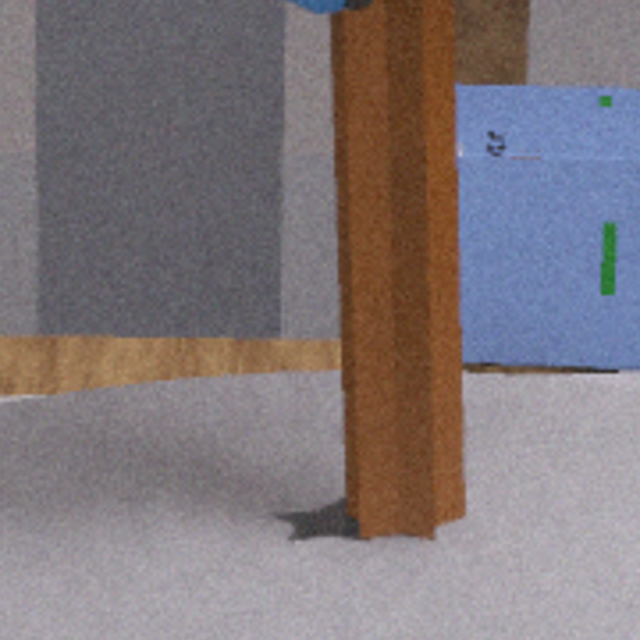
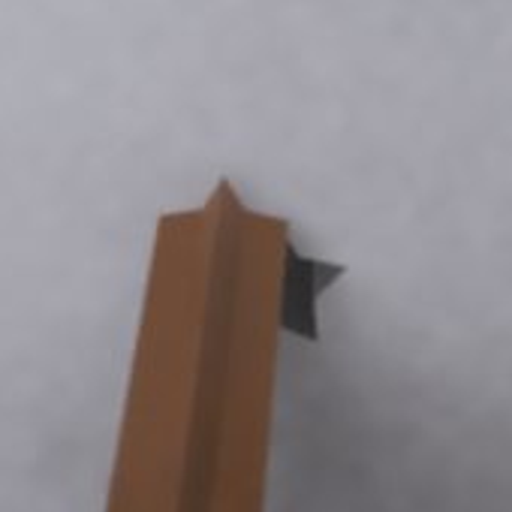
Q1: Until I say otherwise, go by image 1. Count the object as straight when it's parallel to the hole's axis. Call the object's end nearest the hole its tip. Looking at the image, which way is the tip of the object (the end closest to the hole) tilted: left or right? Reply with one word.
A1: left

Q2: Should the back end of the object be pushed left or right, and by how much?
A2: Left, 2°

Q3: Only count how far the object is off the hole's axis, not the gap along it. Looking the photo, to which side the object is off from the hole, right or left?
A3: Right

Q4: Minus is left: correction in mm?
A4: -5.7 mm

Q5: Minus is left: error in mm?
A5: 5.7 mm

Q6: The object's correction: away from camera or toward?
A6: Away from the camera.

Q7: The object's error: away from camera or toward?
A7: Toward the camera.

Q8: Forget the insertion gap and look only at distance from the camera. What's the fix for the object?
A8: Move it away from the camera.
